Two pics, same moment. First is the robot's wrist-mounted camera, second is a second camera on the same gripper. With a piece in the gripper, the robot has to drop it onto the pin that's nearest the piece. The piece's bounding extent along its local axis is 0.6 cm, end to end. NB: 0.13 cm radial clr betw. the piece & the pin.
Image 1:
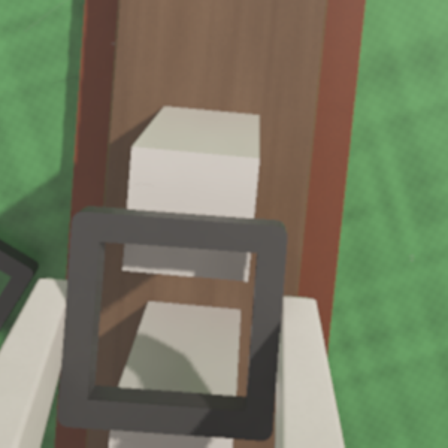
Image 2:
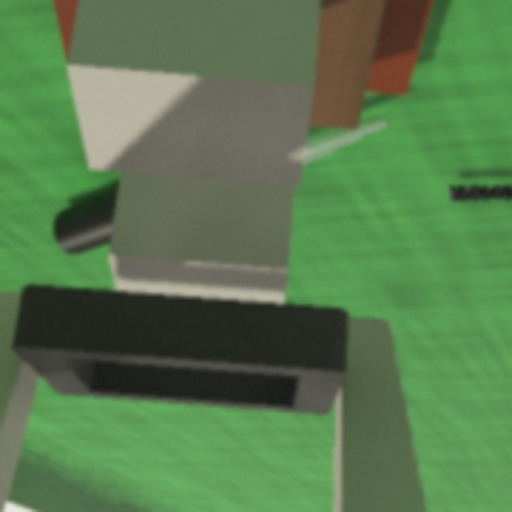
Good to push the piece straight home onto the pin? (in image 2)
Not yet. Tilt the piece's tail end 7 degrees towards the camera, pivoting on its leading end. Shift the piece 13.0 mm away from the camera. Then guide it straight on.
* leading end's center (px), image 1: (176,315)
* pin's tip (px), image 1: (190,214)
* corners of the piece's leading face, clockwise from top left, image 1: (80,205), (286,220), (271,425), (65,410)
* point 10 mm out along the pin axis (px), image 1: (184,233)
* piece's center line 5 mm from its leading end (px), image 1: (173,325)
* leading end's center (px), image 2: (193,326)
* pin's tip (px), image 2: (199,292)
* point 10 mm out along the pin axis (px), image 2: (190,379)
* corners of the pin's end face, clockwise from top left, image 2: (108,254), (288,269), (280,325), (121,312)
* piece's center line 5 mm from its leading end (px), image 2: (187,376)
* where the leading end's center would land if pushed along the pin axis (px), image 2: (201,251)
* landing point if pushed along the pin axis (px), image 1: (181,295)
